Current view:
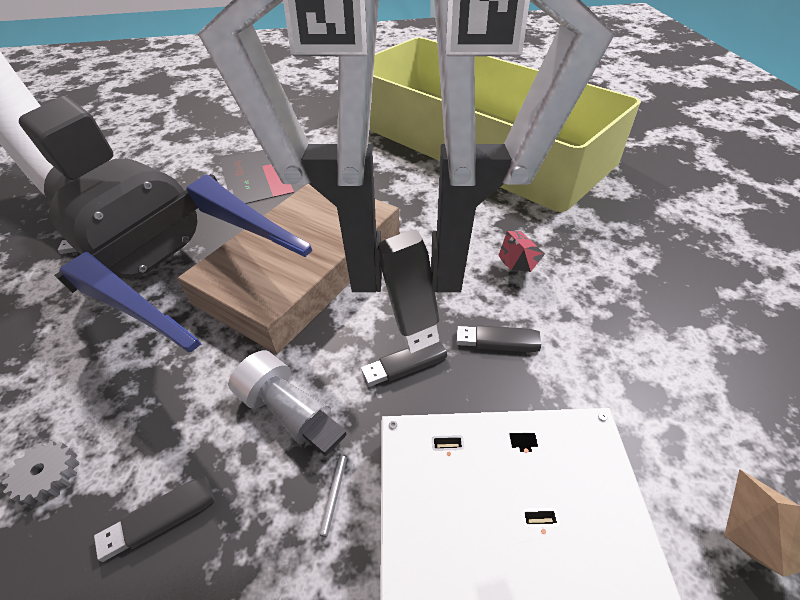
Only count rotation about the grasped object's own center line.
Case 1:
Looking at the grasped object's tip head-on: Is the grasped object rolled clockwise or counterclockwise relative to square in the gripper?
Clockwise
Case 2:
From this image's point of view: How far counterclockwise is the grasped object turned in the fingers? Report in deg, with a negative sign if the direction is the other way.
21.5
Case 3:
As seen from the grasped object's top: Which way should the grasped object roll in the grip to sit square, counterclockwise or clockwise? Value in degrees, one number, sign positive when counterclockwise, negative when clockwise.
-21.5
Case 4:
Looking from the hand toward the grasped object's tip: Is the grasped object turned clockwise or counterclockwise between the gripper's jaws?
Counterclockwise
